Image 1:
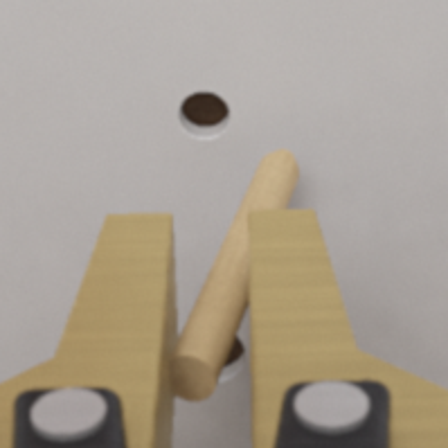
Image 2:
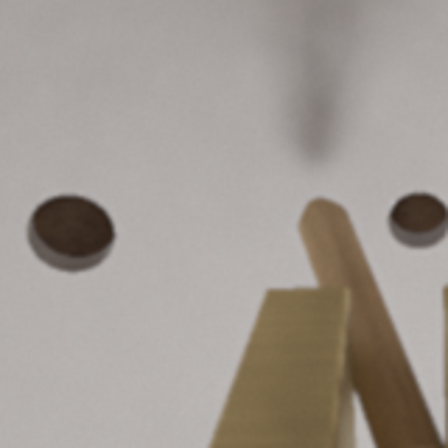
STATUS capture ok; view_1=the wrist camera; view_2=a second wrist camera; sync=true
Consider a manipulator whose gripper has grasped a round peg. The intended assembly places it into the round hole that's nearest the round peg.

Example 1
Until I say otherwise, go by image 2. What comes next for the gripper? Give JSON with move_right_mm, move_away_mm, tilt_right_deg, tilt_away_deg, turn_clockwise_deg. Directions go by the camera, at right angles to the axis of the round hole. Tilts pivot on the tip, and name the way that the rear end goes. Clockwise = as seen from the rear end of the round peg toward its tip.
{"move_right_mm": 8.1, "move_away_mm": 2.8, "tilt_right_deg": -11, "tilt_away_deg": 1, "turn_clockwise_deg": 0}
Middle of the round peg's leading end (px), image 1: [283, 159]
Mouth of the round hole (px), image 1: [204, 115]
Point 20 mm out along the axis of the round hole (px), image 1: [192, 212]
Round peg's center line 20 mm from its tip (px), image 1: [239, 263]
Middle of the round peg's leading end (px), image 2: [318, 210]
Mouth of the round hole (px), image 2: [419, 220]
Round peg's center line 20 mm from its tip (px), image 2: [367, 337]
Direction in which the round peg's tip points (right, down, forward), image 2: [-0.25, -0.35, 0.91]
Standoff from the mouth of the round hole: 3.7 mm
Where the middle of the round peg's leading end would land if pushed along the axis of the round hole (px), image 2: [320, 189]
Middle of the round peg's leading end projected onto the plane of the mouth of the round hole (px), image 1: [283, 142]
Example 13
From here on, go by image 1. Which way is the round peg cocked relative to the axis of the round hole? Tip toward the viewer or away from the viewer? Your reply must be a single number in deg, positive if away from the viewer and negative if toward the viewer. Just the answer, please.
-1.1
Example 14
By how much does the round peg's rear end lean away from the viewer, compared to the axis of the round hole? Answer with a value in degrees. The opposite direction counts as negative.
1.1
